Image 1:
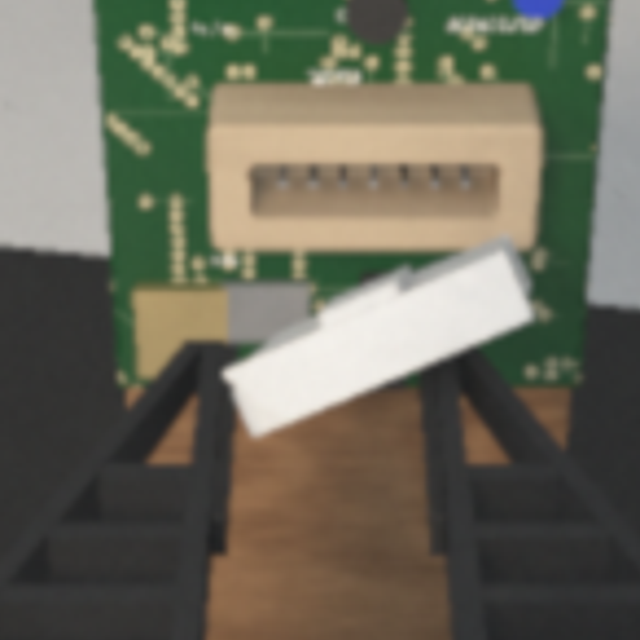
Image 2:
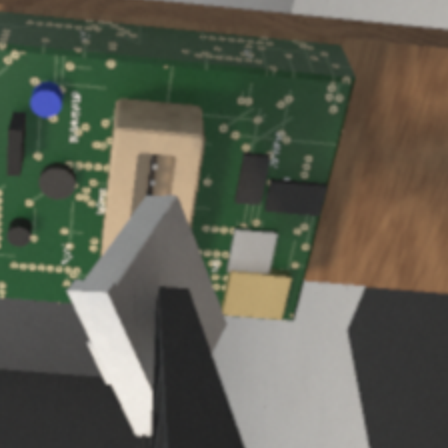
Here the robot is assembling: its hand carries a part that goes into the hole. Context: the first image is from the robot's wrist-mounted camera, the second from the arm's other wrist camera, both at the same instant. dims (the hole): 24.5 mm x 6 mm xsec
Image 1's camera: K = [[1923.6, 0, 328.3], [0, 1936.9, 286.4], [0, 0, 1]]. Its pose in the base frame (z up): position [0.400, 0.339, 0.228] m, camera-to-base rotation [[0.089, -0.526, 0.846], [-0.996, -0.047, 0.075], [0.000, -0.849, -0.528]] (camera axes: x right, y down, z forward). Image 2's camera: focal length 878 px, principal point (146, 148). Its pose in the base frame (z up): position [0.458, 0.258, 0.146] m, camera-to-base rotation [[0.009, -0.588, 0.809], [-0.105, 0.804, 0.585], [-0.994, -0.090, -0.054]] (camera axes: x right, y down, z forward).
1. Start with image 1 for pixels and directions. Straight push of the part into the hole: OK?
Not yet. Tilt the part's back end 7° right and 25° farther from the camera, pivoting on its leading end. Twist it 26° clockwise, as seen from its back end. Move the part 0.21 cm left and 0.56 cm closer to the camera. Then slide it straight in.
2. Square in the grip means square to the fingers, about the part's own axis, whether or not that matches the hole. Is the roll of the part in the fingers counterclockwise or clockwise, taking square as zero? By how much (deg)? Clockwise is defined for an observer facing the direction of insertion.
counterclockwise, 24°
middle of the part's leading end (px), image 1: (402, 310)
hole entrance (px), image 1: (374, 191)
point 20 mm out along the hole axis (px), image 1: (379, 301)
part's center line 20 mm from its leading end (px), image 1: (378, 343)
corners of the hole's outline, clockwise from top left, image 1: (248, 163), (501, 163), (498, 218), (249, 218)
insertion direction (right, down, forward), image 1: [0.00, -0.53, 0.85]
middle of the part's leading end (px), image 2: (188, 261)
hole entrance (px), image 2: (148, 219)
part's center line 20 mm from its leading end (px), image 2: (127, 360)
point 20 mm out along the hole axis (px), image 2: (149, 303)
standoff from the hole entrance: 1.30 cm
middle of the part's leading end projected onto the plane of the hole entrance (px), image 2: (184, 210)
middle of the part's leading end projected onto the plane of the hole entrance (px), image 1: (398, 239)
